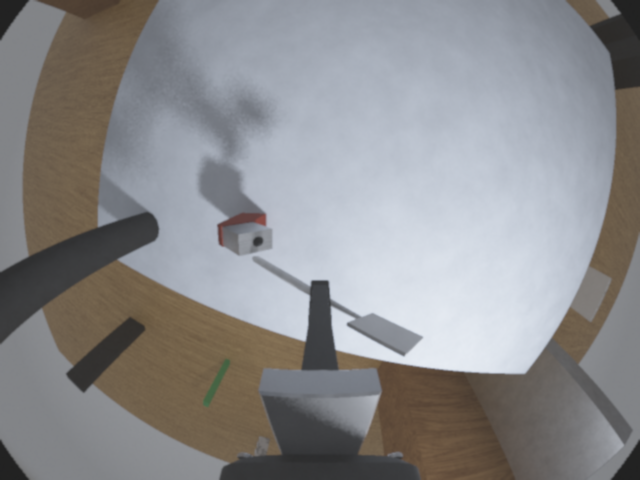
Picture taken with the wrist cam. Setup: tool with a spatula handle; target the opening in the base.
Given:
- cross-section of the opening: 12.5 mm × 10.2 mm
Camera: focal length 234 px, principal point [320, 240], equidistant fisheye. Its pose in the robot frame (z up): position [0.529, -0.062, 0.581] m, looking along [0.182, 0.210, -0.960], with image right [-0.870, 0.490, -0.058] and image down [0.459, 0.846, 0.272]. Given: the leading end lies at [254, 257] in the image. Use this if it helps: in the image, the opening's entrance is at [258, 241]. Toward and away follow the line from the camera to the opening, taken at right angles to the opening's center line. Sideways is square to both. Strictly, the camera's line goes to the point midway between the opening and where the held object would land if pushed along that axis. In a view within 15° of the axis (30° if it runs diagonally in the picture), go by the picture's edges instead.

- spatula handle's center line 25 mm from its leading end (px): [268, 266]
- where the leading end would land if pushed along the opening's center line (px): [252, 257]
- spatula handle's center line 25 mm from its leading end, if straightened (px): [268, 265]

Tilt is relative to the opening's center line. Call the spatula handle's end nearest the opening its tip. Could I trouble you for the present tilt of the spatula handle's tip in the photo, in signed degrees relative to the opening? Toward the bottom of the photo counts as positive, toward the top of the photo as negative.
-2°

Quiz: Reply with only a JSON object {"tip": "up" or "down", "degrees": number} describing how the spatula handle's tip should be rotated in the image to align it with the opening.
{"tip": "down", "degrees": 2}

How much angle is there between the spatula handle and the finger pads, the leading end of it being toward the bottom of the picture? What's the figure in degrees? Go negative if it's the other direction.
-2

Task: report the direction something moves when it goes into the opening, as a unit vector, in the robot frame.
[0.64, -0.40, -0.66]

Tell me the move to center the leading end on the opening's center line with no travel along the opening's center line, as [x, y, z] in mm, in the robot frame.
[-11.6, -10.1, -5.1]

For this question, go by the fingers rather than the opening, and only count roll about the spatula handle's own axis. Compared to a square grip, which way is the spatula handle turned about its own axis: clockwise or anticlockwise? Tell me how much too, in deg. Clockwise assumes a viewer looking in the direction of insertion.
Can't tell exactly from this view: somewhere between 22° clockwise and 11° anticlockwise. I'd look again from closer, or from another side.

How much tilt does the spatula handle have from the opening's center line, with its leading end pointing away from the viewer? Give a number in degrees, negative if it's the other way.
-1

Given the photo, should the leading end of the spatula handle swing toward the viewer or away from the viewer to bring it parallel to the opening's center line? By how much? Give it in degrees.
1° away

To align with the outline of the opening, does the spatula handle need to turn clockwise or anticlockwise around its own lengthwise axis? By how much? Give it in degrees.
Hard to tell from this view: probably between 8° clockwise and 24° anticlockwise. I'd look again from closer, or from another side.
